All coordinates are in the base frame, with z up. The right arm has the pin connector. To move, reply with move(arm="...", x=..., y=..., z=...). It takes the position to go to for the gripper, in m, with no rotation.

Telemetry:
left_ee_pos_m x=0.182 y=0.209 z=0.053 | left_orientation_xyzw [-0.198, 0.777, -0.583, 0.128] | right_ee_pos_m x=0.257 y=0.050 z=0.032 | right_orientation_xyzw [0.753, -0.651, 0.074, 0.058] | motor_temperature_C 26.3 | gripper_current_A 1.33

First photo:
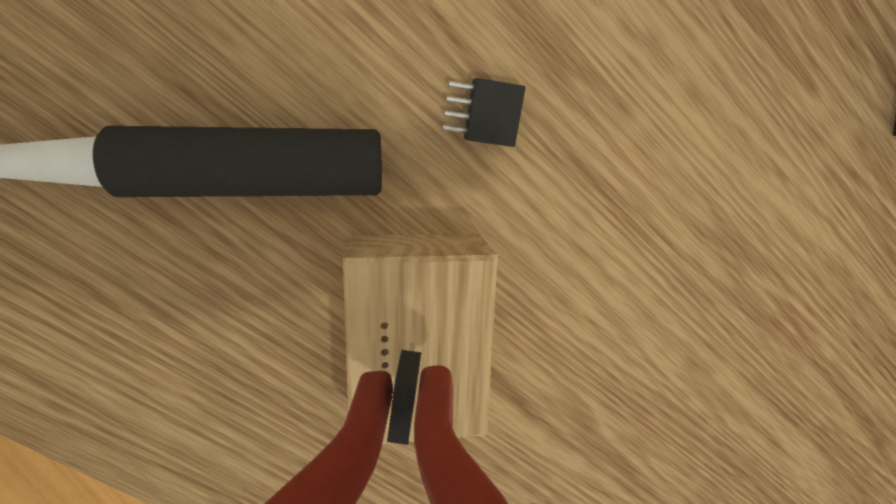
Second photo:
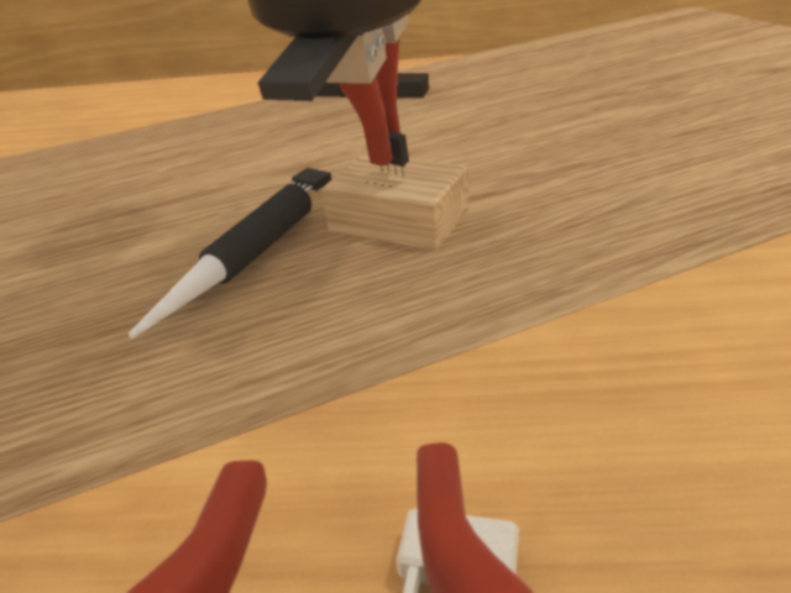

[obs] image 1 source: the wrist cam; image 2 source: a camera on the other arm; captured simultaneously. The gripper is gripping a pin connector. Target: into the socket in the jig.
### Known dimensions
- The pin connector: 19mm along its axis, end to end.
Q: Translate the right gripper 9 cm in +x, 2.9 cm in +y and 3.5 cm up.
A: move(arm="right", x=0.347, y=0.079, z=0.067)

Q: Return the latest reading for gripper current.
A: 1.33 A

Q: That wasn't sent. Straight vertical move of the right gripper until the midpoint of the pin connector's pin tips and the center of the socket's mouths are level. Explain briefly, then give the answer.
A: Now at x=0.257 y=0.050 z=0.032
Move by x=0.000 y=0.000 z=-0.003
x: 0.257 + 0.000 = 0.257
y: 0.050 + 0.000 = 0.050
z: 0.032 - 0.003 = 0.029
Answer: move(arm="right", x=0.257, y=0.050, z=0.029)
